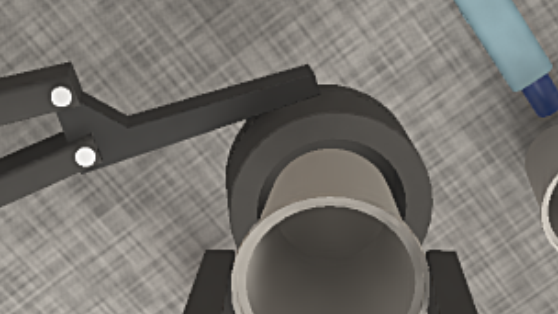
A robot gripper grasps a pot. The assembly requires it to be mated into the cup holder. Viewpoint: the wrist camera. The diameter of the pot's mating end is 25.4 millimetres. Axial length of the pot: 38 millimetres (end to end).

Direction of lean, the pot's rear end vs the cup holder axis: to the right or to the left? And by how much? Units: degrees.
left, 7°

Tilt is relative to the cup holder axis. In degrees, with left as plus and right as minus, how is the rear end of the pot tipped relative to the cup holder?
+7°

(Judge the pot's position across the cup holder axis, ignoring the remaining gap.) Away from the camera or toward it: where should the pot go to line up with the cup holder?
Away from it

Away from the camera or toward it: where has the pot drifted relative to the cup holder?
Toward it
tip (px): (330, 205)
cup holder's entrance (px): (332, 210)
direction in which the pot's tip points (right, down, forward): [0.00, -0.36, 0.93]
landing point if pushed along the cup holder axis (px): (316, 163)
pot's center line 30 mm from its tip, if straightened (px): (350, 267)
